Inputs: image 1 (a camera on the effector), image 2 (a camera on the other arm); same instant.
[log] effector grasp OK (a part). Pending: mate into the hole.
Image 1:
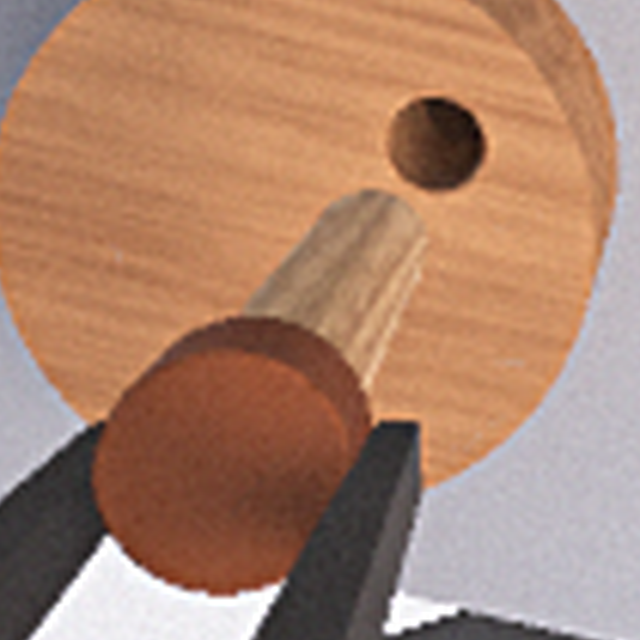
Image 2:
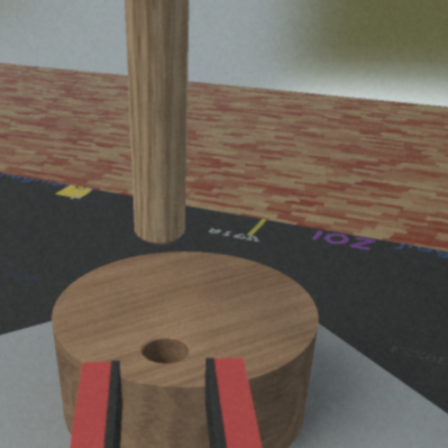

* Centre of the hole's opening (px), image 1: (433, 145)
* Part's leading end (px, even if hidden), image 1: (372, 242)
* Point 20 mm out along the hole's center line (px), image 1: (406, 181)
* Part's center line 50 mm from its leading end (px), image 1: (306, 345)
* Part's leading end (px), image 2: (159, 233)
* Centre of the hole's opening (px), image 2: (165, 349)
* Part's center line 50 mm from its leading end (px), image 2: (157, 64)
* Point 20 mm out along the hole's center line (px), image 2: (165, 298)
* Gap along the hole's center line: 41.8 mm
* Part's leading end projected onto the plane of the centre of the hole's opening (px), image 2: (161, 346)
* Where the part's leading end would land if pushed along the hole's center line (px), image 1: (434, 157)
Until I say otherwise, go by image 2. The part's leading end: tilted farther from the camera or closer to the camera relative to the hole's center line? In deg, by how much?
Farther, 9.0°
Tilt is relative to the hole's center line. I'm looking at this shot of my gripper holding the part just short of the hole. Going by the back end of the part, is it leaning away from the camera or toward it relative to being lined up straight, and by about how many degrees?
Toward the camera, 9.0°
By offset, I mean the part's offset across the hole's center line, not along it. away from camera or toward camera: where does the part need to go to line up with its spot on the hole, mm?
toward camera, 1.5 mm
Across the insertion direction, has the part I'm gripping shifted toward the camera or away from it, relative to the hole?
It has shifted away from the camera.
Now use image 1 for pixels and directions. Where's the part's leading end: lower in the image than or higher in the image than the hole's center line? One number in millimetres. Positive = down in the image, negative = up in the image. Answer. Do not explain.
2.1
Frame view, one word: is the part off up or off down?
down
